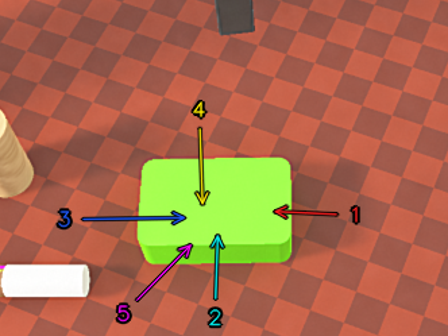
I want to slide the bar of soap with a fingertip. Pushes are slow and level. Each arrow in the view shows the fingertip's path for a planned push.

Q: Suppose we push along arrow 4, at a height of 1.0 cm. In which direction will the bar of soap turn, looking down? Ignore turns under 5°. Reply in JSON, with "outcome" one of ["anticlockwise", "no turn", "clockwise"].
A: {"outcome": "anticlockwise"}
